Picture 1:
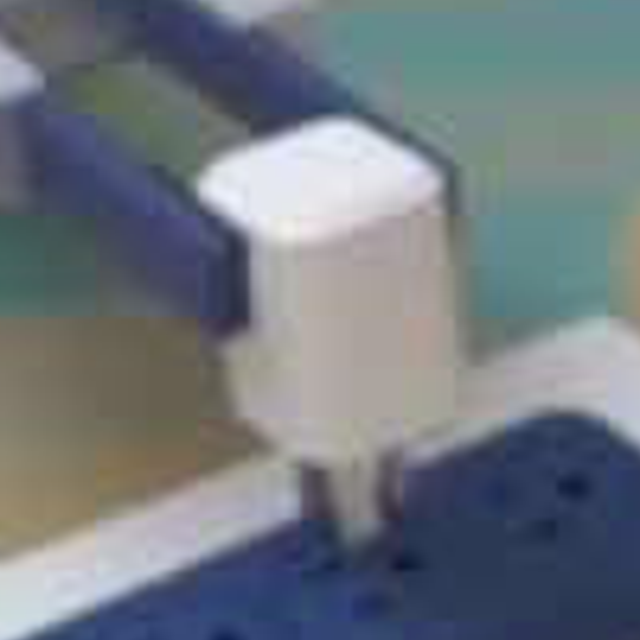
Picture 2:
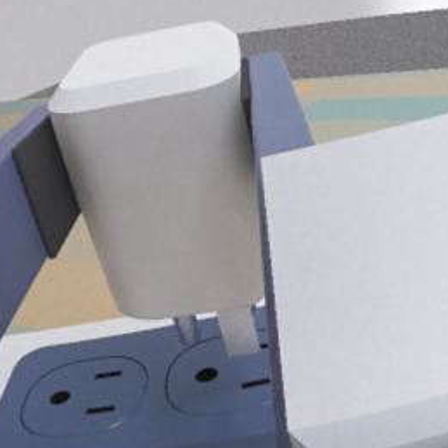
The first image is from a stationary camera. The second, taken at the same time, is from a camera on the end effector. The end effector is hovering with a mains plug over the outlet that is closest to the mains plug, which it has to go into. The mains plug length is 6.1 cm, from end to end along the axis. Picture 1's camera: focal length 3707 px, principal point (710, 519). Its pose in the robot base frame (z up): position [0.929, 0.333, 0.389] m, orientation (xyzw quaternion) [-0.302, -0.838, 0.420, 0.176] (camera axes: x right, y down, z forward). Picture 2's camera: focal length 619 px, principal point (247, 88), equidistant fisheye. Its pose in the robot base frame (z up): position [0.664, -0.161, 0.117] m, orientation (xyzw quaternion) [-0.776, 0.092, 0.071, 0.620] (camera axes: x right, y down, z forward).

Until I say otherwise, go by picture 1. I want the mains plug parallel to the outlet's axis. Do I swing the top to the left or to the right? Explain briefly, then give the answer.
Bottom at (366, 510)
50 mm back along its center line: (327, 233)
If it were straight, that would be at (361, 244)
The difference has a component of 34.1 px to the left
At about 6.65 px/mm, that's 34.1 / 6.65 = 5.1 mm
Its top leans asin(5.1 / 50) = 6° that way, so its bottom points to the right
So: Right
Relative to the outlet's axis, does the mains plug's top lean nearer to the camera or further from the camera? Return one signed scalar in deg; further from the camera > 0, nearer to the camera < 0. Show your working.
Bottom at (366, 510)
50 mm back along its center line: (327, 233)
If it were straight, that would be at (361, 244)
The difference has a component of 13.1 px further from the camera
At about 3.44 px/mm, that's 13.1 / 3.44 = 3.8 mm
Its top leans asin(3.8 / 50) = 4° that way, so its bottom points nearer to the camera
So: 4
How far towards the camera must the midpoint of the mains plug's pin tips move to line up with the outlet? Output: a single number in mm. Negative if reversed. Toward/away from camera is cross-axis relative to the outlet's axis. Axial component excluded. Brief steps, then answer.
Picture 1: bottom at (366, 510), outlet at (376, 576)
Picture 2: bottom at (219, 335), outlet at (232, 369)
Let g be the gap along the axis, d the offset away from picture 1's camera, and s the offset to the right in picture 1
s ≈ -1.4 mm
In picture 1 it looks 10.5 mm out along the axis: 0.8 g + 0.6 d = 10.5
In picture 2 it looks 7.6 mm out along the axis: 0.79 g - 0.43 d + 0.43 s = 7.6
Solving: g = 11.5 mm, d = 2.1 mm
So: 2.1
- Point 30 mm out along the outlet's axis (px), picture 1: (374, 423)
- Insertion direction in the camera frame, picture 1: [-0.04, 0.81, 0.59]
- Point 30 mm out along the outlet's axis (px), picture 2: (196, 254)
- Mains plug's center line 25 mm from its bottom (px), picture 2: (191, 238)
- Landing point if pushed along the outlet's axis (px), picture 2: (232, 377)
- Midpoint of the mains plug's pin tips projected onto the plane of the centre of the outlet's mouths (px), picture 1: (367, 568)
